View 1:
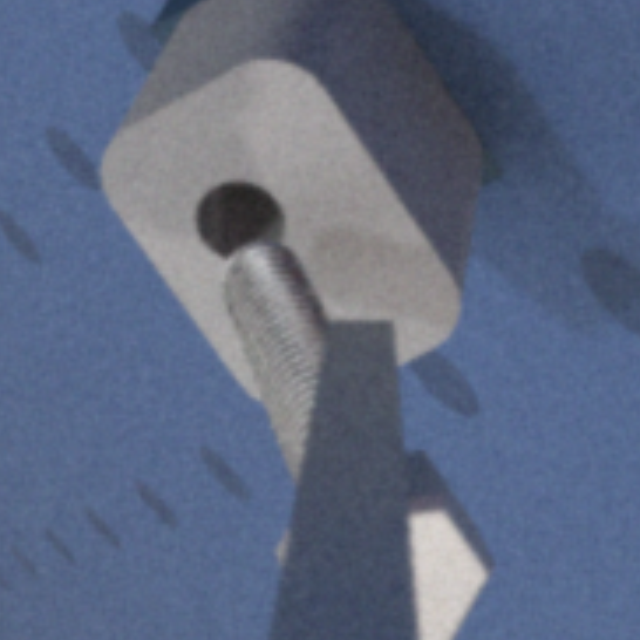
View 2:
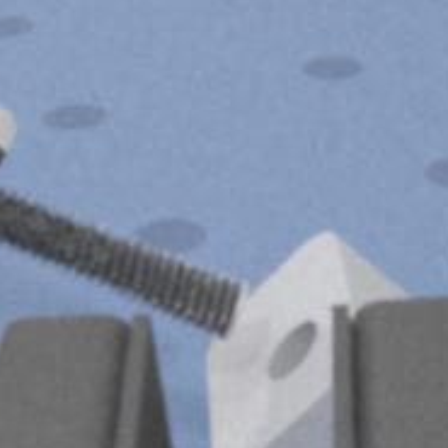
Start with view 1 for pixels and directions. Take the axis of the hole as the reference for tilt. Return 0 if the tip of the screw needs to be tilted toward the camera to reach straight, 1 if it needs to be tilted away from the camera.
0
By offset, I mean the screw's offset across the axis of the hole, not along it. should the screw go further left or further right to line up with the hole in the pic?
further left
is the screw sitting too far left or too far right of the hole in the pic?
too far right
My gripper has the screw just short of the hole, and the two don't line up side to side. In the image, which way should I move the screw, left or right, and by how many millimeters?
Left, 3.6 mm
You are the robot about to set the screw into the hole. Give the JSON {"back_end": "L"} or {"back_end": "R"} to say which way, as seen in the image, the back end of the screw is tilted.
{"back_end": "R"}
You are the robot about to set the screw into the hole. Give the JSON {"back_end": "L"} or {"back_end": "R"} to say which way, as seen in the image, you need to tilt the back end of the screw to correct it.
{"back_end": "L"}
